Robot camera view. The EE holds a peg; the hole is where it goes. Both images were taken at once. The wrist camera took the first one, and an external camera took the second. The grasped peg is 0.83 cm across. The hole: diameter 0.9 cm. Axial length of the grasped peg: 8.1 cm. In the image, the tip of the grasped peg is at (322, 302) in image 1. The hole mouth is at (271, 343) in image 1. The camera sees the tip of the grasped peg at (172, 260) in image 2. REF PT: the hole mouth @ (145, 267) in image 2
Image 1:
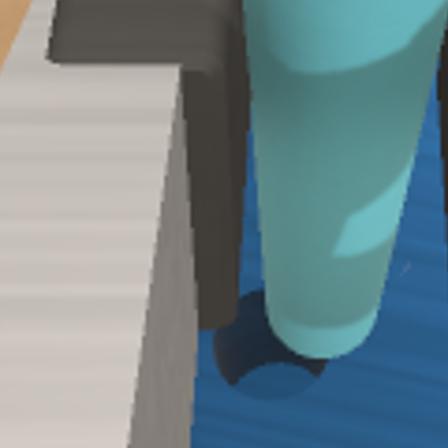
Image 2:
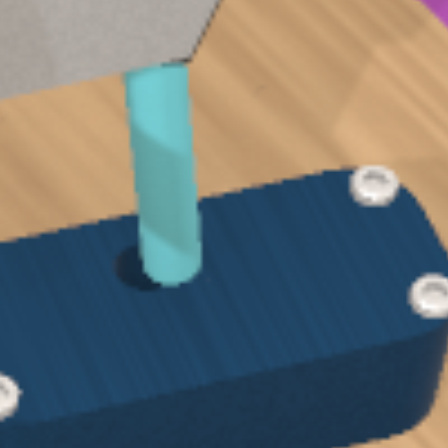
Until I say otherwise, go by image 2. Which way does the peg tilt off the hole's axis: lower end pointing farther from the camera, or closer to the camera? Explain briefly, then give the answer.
If it were straight, the peg would be seen about 43° from end-on
It's seen about 36° from end-on
Its rear end leans 43 - 36 = 7° closer to the camera, so its lower end points farther from the camera
Final answer: farther
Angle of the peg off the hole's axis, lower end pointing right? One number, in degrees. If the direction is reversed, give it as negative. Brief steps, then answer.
Lower end at (172, 260)
30 mm back along its center line: (160, 128)
If it were straight, that would be at (193, 106)
The difference has a component of 30.1 px left
At about 7.54 px/mm, that's 30.1 / 7.54 = 4.0 mm
Its rear end leans asin(4.0 / 30) = 8° that way, so its lower end points right
Final answer: 8
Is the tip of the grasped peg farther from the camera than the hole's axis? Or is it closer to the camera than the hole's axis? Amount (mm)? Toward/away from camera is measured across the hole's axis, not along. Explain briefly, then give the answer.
Image 2: lower end at (172, 260), hole at (145, 267)
Image 1: lower end at (322, 302), hole at (271, 343)
Let g be the gap along the axis, d the offset away from image 2's camera, and s the offset to the right in image 2
s ≈ 3.7 mm
In image 2 it looks 1.4 mm out along the axis: 0.68 g + 0.73 d = 1.4
In image 1 it looks 4.0 mm across the axis (right is positive): -0.7 d + 0.71 s = 4.0
Solving: g = 4.2 mm, d = -2.0 mm
Final answer: 2.0 mm closer
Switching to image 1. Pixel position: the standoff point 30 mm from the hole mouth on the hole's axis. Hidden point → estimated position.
(254, 168)
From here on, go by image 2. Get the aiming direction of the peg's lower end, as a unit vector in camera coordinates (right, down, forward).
[0.16, 0.46, 0.87]
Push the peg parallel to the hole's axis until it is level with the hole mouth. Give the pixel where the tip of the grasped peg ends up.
(169, 280)
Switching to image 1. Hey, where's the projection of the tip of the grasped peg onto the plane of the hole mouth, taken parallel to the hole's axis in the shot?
(322, 323)
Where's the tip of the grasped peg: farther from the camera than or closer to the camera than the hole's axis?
farther
